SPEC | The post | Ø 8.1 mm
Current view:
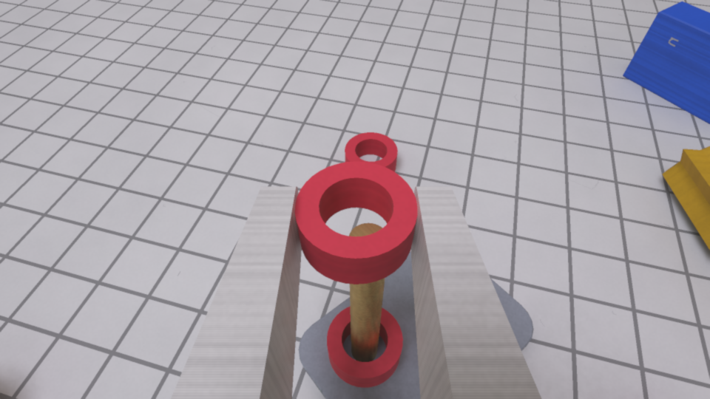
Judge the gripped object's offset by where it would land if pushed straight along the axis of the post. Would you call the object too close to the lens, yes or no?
No
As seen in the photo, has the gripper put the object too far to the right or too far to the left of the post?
It has put it too far to the left.
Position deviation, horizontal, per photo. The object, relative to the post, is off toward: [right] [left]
Left
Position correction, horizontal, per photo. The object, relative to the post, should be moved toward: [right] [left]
Right
